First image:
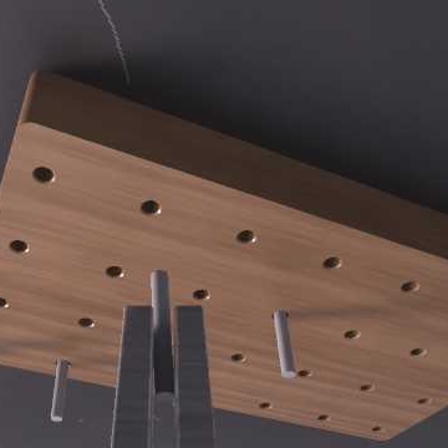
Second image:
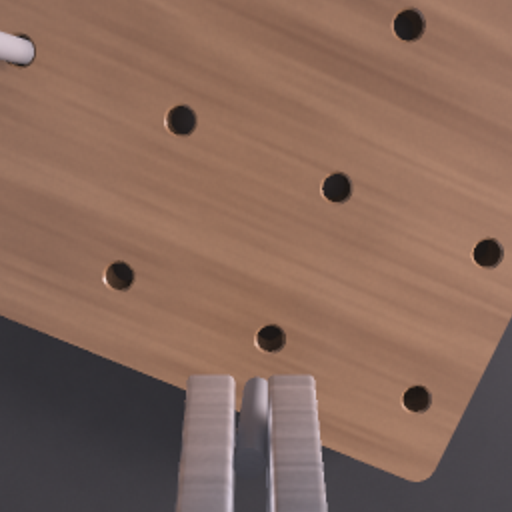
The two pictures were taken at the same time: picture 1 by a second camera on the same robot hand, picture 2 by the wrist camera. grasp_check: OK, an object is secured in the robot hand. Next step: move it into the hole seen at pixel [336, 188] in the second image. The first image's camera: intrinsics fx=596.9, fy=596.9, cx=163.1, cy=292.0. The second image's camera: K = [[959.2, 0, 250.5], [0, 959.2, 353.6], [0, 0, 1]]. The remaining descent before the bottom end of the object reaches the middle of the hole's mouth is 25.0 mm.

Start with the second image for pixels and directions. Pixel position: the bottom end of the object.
(256, 389)

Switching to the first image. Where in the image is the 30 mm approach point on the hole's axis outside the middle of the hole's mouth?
(109, 357)

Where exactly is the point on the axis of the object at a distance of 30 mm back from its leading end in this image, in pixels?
(164, 387)

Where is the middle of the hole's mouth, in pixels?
(114, 272)

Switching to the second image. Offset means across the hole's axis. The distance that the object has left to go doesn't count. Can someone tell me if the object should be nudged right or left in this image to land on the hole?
It should be nudged right.

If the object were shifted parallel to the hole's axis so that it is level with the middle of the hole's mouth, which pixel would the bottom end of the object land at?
(256, 351)

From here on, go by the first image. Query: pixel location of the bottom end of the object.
(159, 275)

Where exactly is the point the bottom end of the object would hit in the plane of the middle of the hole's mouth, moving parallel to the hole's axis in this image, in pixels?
(160, 202)

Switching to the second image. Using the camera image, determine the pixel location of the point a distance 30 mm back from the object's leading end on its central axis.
(249, 457)

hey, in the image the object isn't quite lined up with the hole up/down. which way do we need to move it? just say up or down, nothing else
up

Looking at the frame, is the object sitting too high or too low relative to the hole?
Too low

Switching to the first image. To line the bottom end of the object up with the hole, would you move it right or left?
Left

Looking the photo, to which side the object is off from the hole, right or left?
Right

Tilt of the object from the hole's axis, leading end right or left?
Left
